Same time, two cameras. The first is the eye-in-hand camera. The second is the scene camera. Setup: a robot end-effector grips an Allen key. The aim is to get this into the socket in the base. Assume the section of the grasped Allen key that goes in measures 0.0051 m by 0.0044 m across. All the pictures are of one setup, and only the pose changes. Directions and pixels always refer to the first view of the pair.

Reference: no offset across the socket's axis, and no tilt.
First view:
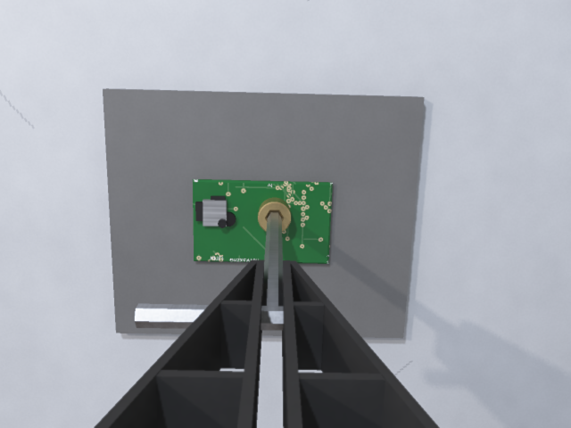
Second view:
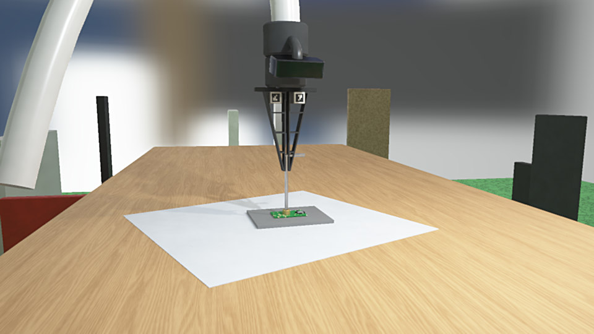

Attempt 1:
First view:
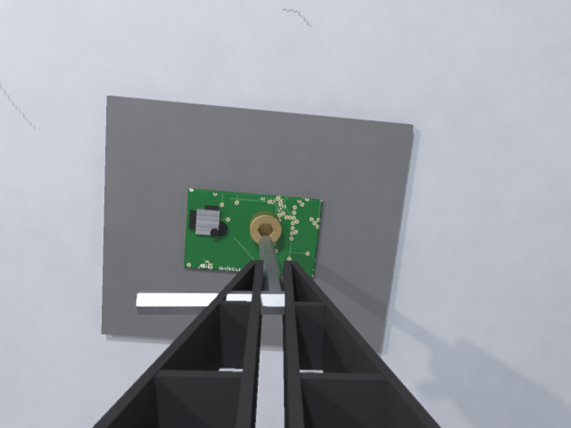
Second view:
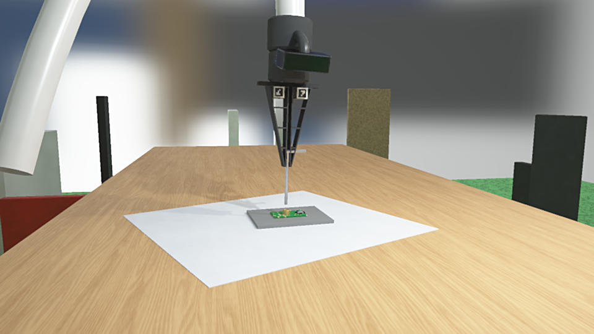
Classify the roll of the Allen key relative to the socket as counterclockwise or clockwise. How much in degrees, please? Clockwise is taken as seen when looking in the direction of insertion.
4.1 deg counterclockwise
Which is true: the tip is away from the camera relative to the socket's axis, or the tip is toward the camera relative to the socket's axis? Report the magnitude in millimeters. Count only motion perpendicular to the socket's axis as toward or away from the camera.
2 mm away
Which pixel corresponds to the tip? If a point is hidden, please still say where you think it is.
(265, 241)
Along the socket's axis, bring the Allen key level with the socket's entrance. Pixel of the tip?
(265, 236)
